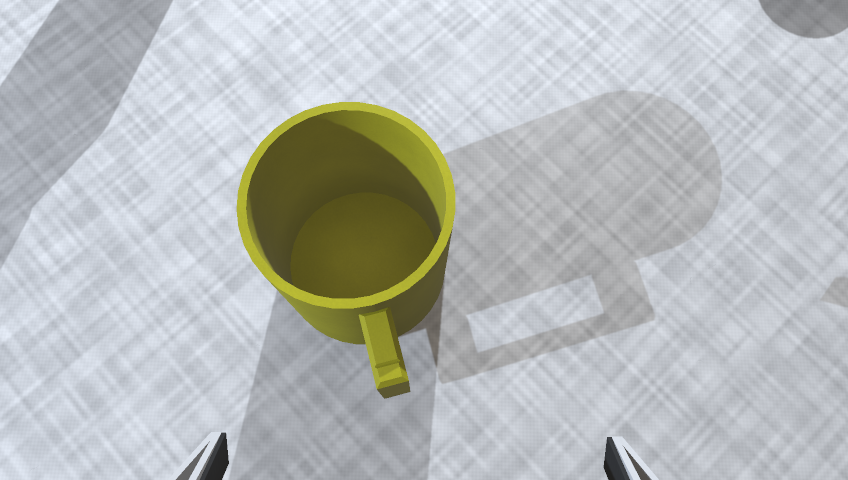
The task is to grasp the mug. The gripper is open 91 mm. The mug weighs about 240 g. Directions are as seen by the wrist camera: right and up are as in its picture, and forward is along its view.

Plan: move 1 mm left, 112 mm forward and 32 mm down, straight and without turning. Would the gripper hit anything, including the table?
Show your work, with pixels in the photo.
Path of the gripper's tip: [416, 449] to [416, 445]
Height above the table: 161 mm to 45 mm
Nothing is in the way.
Answer: No.

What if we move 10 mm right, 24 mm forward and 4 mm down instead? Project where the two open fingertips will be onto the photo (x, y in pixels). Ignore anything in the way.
[289, 434] and [619, 438]

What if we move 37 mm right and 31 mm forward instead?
[388, 414] and [704, 418]

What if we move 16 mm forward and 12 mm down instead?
[245, 475] and [588, 479]
